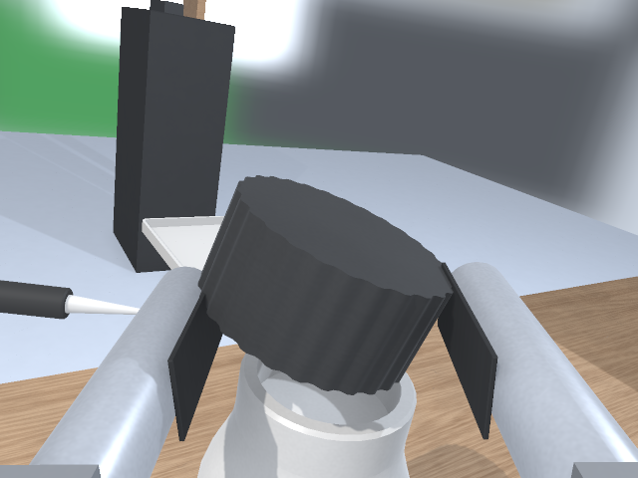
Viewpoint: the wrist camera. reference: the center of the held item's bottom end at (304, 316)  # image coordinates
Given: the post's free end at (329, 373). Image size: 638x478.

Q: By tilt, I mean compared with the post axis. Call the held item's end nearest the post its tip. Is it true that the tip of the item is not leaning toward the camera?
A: No
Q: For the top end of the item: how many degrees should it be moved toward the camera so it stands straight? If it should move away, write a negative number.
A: +1.8°
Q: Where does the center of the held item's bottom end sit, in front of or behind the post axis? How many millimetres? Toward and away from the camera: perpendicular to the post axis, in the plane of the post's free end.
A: in front, 4.8 mm
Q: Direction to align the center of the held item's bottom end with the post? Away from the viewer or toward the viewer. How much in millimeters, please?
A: away, 4.8 mm
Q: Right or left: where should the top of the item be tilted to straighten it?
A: left
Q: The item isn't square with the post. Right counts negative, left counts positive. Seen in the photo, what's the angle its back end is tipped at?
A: -14.5°
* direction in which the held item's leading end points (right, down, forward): [-0.41, 0.86, 0.31]
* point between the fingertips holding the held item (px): (330, 296)
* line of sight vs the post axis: 55.9°
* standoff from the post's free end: 16.3 mm
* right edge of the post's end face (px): (413, 391)
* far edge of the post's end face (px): (335, 331)
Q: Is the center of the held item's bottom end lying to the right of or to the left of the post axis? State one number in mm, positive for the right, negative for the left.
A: -8.0
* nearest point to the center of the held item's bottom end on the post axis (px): (342, 313)
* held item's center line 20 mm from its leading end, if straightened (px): (320, 230)
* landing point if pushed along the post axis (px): (293, 378)
